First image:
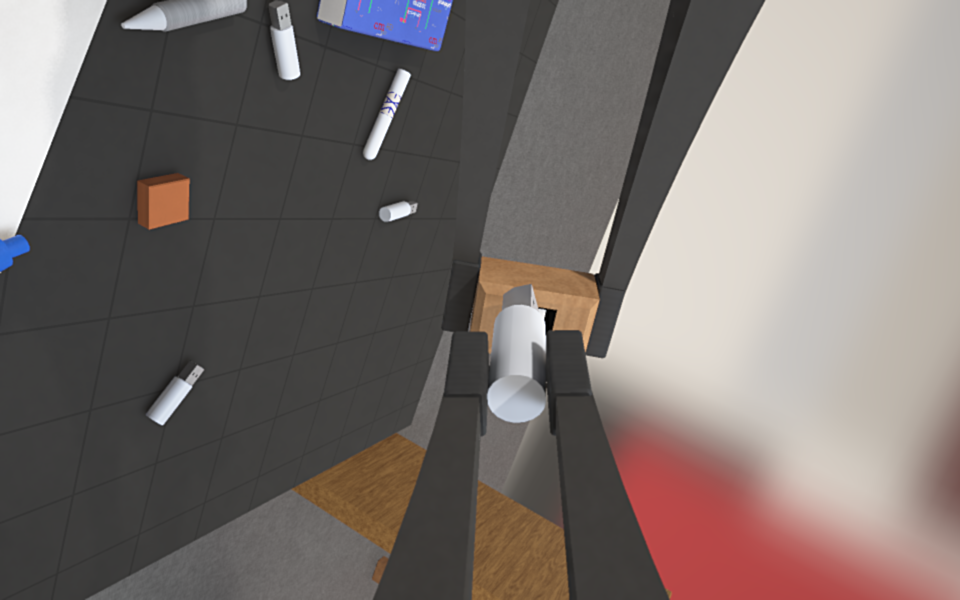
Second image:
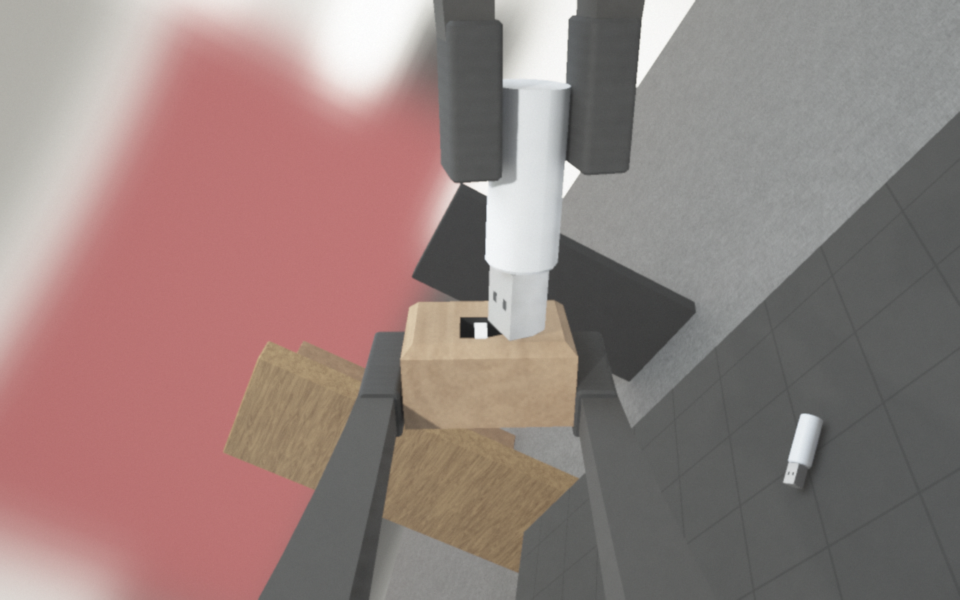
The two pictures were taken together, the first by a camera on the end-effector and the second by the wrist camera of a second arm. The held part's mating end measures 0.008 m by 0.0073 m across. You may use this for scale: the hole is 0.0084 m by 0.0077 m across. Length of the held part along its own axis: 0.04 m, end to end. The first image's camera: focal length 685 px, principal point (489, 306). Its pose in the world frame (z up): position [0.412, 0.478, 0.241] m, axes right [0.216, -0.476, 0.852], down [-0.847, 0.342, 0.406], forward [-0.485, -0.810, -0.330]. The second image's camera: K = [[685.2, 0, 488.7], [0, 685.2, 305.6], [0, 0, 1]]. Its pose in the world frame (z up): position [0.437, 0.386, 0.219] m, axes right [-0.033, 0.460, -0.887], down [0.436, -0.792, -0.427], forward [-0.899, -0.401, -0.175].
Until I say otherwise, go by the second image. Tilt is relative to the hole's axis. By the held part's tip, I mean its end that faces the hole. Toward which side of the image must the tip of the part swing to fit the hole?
Right
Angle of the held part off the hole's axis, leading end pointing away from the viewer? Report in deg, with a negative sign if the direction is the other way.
0
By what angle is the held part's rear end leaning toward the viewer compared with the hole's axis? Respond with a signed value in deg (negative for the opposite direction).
0
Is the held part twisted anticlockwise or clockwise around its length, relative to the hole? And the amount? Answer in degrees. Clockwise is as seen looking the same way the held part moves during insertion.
Anticlockwise, 24°
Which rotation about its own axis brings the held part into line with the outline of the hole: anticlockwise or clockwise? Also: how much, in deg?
Clockwise, 24°
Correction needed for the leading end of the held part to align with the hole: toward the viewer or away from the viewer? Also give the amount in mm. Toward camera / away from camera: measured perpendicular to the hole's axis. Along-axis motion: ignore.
Away, 7 mm
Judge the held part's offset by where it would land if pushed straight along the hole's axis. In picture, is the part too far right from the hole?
Yes
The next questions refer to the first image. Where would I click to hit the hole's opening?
(539, 321)
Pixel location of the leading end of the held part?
(520, 300)
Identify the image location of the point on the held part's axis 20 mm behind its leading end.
(518, 344)
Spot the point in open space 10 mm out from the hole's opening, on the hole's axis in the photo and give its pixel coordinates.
(540, 342)
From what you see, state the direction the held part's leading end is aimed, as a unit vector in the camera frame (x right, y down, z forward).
[0.06, -0.49, 0.87]
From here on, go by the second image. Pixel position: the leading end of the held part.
(517, 327)
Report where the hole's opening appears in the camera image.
(480, 327)
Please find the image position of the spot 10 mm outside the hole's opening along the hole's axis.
(480, 276)
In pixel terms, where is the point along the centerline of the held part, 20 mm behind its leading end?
(523, 214)
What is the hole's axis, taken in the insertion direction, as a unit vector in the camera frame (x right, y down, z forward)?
[0.00, 0.90, 0.44]
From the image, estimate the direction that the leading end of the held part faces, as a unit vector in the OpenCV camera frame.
[-0.03, 0.90, 0.43]
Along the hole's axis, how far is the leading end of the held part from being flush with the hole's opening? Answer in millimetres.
4 mm
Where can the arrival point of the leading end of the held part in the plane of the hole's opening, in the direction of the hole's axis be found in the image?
(517, 346)
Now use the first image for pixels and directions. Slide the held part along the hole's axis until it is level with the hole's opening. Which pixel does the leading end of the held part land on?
(520, 293)
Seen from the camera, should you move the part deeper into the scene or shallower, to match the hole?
Deeper
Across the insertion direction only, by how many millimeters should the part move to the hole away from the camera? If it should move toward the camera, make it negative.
+8 mm
